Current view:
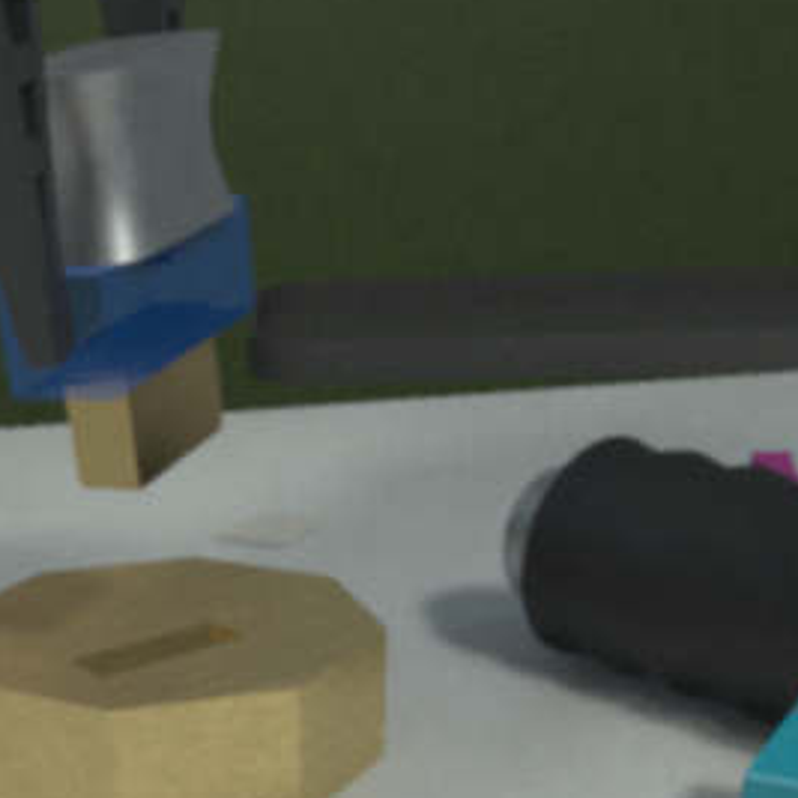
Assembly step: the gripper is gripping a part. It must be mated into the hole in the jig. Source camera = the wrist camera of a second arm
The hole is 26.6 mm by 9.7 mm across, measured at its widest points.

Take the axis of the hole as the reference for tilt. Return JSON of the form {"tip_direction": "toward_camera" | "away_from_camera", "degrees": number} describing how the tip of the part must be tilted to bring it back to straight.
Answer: {"tip_direction": "toward_camera", "degrees": 4}
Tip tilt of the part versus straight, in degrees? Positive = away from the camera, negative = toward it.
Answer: +4°
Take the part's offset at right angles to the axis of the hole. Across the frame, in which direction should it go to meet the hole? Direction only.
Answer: left
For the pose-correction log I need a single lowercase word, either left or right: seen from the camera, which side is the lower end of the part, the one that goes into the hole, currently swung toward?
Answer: right
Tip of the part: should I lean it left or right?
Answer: Left.
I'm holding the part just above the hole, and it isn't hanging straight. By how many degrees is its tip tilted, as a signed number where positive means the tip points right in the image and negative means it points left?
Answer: 5°
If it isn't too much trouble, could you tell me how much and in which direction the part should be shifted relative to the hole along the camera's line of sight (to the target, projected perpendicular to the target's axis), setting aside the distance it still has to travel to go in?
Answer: 2.3 mm away from the camera
